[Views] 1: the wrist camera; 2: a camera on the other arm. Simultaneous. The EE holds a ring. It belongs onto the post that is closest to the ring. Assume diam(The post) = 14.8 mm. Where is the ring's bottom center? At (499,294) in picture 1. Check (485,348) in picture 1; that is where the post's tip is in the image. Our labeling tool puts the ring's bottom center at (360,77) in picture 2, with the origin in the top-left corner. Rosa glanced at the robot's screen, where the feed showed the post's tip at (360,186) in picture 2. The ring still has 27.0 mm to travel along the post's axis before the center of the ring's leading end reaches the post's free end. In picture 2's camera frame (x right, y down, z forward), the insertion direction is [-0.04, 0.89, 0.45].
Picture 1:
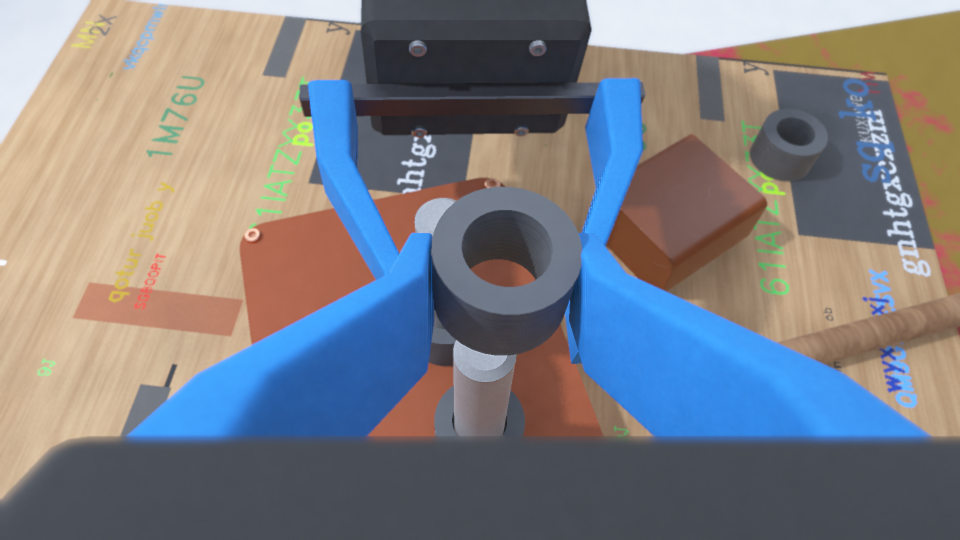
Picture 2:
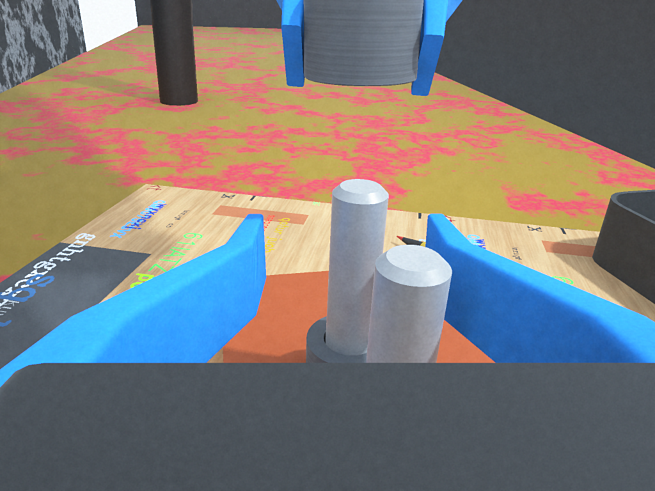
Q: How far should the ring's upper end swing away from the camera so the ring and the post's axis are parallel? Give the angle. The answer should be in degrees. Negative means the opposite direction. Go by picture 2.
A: -1
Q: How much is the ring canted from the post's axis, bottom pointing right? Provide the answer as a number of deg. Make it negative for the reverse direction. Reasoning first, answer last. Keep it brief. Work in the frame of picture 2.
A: Bottom at (360,77)
10 mm back along its center line: (361,32)
If it were straight, that would be at (363,32)
The difference has a component of 1.2 px left
At about 4.37 px/mm, that's 1.2 / 4.37 = 0.3 mm
Its upper end leans asin(0.3 / 10) = 2° that way, so its bottom points right
Answer: +2
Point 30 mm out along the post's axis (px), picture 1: (490,283)
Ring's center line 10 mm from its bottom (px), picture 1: (503,268)
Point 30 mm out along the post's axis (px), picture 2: (369,65)
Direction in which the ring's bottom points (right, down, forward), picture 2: [-0.01, 0.90, 0.44]
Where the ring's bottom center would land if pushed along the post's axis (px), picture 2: (353,184)
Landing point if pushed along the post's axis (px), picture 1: (493,351)
